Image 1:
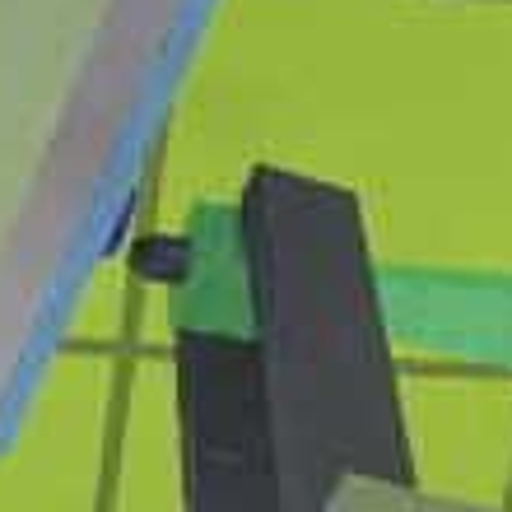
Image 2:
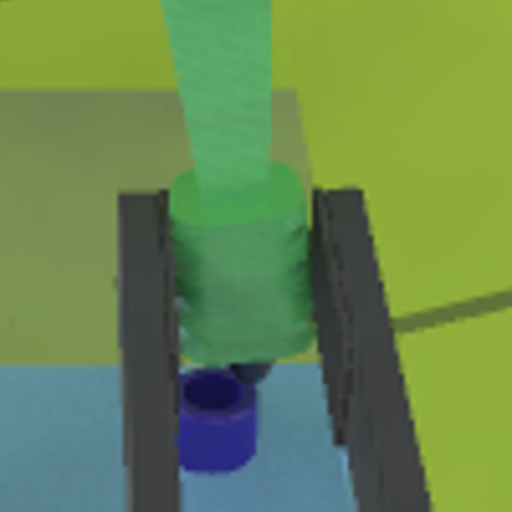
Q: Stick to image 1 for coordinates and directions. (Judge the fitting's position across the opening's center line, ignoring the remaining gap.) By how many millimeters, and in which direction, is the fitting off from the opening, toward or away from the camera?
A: 1.6 mm away from the camera
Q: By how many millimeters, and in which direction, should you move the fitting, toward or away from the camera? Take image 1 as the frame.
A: 1.6 mm toward the camera
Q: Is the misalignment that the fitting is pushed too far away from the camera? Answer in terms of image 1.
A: Yes
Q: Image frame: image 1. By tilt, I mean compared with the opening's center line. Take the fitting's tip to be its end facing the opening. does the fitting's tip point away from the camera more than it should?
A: yes
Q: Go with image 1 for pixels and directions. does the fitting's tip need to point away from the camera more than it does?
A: no
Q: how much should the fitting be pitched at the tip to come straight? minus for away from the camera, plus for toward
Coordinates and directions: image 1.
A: +3°
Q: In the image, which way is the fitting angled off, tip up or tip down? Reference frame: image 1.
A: Tip down
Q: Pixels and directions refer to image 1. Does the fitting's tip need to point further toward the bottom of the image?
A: No
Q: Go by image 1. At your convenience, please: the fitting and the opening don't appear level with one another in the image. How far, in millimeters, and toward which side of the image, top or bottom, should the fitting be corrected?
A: Toward the top, 2.9 mm
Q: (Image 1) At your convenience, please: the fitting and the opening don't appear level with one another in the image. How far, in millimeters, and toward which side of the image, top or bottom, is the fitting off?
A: Toward the bottom, 2.9 mm
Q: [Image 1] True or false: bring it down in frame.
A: False
